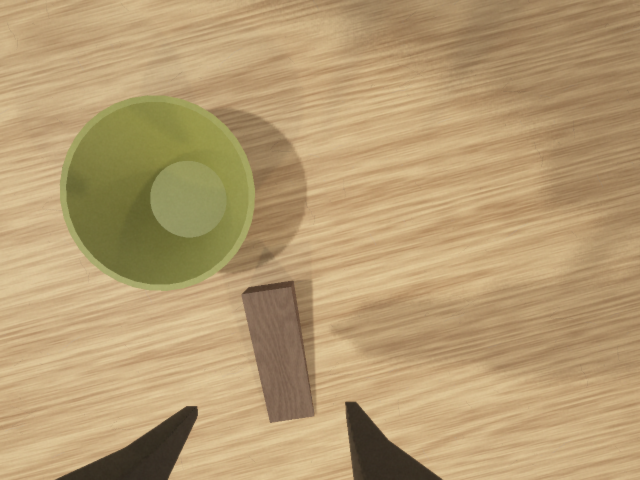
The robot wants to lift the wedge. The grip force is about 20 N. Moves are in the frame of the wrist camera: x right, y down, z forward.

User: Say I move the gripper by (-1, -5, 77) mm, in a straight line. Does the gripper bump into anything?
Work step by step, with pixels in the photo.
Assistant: Path of the gripper's tip: (271, 408) to (288, 339)
Height above the table: 104 mm to 27 mm
Nothing is in the way.
Answer: No

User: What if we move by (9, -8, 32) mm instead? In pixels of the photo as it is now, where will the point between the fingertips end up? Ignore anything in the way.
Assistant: (298, 360)

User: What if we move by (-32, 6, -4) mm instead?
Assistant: (188, 428)

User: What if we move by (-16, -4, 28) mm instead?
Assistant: (246, 371)

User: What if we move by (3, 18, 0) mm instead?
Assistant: (279, 452)

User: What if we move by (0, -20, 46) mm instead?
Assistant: (283, 329)

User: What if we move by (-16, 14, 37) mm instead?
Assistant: (251, 398)

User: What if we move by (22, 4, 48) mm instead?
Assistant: (324, 370)
